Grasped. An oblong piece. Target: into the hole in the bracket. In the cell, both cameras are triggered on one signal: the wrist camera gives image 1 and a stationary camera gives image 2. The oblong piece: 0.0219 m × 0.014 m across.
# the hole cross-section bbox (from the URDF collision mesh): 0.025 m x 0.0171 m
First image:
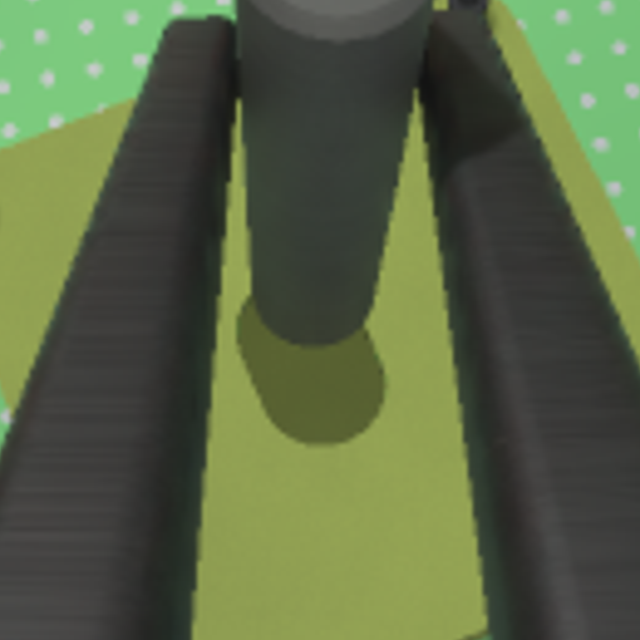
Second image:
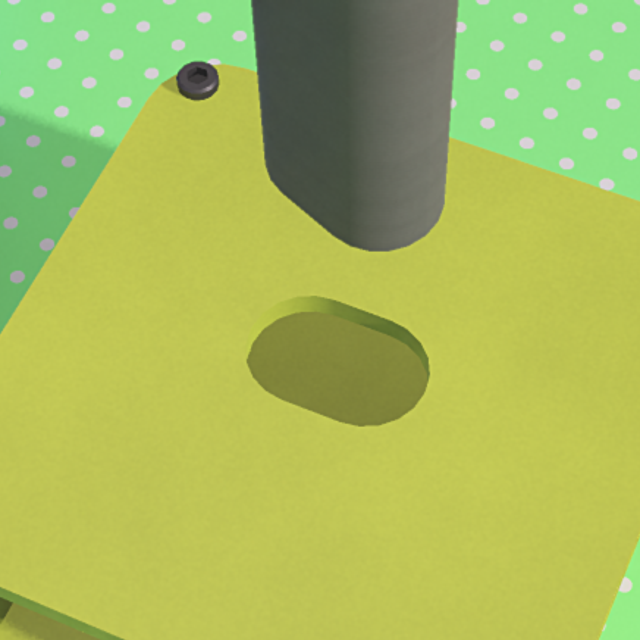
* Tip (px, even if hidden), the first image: (312, 256)
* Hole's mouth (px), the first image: (310, 358)
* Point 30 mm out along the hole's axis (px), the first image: (308, 302)
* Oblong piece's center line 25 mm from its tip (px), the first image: (316, 189)
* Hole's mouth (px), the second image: (337, 359)
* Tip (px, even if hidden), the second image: (353, 184)
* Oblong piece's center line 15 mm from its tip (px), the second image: (353, 91)
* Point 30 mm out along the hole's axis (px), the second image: (338, 219)
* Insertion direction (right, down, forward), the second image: [0.02, 0.45, 0.89]
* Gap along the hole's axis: 39.6 mm
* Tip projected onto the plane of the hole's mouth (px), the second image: (349, 375)
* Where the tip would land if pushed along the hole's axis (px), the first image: (314, 337)

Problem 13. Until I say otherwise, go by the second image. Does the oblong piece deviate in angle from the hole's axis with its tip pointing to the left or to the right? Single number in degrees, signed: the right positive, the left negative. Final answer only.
+1.2

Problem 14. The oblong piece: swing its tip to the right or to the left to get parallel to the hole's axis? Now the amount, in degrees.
1.2° left

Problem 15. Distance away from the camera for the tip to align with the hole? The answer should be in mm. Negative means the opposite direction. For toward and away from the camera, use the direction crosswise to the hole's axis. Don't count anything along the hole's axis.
+2.5

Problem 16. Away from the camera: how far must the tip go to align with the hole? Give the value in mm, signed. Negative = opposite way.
+2.5

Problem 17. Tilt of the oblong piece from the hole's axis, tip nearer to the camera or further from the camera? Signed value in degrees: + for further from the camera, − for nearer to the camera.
+0.7

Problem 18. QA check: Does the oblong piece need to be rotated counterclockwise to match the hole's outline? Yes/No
Yes

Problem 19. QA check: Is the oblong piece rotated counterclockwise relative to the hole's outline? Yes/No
No

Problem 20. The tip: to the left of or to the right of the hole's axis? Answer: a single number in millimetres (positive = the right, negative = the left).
+1.7
